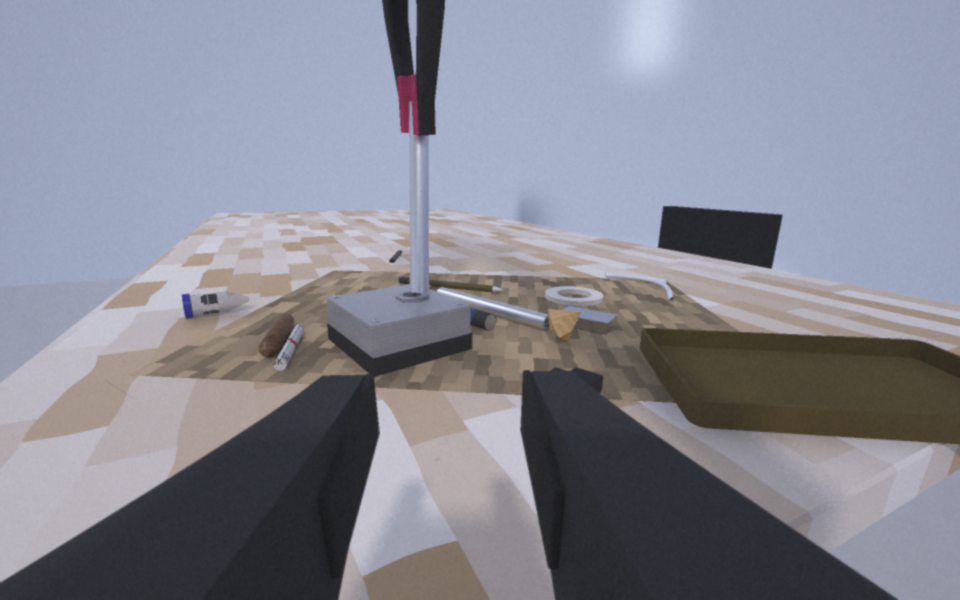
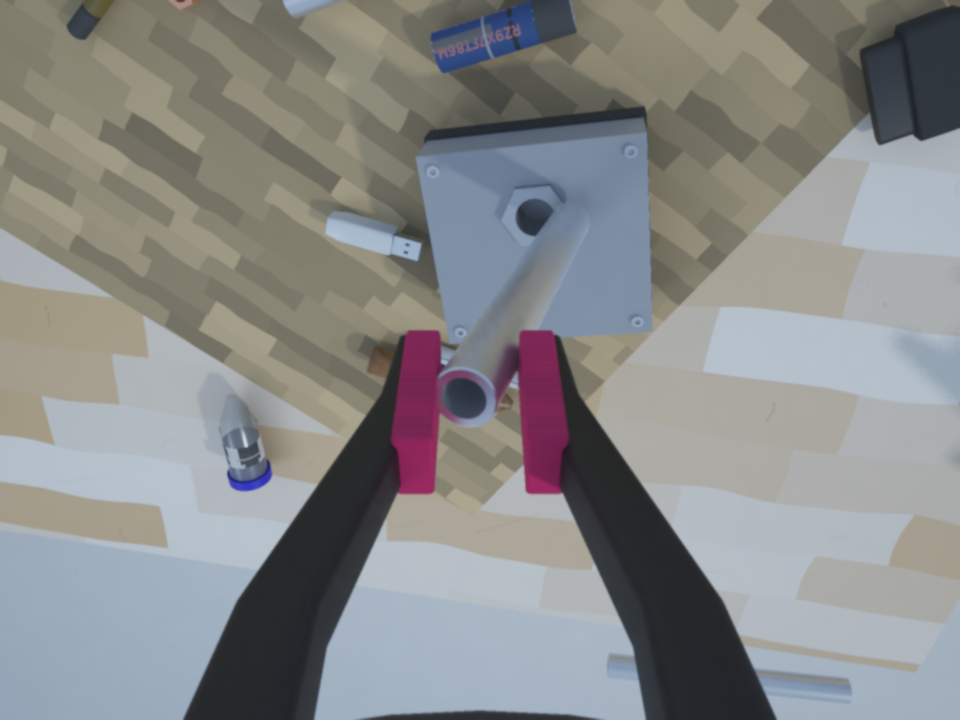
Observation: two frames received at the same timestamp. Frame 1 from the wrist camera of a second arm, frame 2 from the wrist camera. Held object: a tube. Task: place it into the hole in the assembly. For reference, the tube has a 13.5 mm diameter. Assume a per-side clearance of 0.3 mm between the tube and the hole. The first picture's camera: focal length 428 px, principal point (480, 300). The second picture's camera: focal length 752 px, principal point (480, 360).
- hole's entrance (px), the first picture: (412, 294)
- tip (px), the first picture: (419, 291)
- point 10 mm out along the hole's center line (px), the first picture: (411, 281)
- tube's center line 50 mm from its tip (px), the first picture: (419, 221)
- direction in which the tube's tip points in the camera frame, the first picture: [-0.01, 0.99, 0.12]
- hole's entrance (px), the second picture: (535, 217)
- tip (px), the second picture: (570, 221)
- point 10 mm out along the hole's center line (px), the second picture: (533, 227)
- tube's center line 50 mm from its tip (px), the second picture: (542, 267)
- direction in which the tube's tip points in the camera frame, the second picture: [0.26, -0.43, 0.87]
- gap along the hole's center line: 0.50 cm
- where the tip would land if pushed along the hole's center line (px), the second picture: (570, 216)
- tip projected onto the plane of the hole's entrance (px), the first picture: (419, 298)

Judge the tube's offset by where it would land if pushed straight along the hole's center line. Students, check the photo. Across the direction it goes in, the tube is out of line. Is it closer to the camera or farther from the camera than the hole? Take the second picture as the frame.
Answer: Closer

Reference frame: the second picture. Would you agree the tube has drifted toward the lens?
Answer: Yes

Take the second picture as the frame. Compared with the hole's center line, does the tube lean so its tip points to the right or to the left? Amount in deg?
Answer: right, 8°

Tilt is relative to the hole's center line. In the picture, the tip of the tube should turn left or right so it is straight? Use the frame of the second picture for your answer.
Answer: left

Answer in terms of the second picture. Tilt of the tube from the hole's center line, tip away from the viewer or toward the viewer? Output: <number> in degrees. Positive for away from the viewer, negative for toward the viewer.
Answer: 4

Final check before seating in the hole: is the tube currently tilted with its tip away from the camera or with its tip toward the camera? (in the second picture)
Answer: It is tilted with its tip 4° away from the camera.

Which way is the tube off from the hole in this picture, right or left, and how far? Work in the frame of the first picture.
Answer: Right, 5.4 mm

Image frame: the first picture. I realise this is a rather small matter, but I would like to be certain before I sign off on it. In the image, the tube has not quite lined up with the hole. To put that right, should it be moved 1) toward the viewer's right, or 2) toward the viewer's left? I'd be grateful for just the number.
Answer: 2
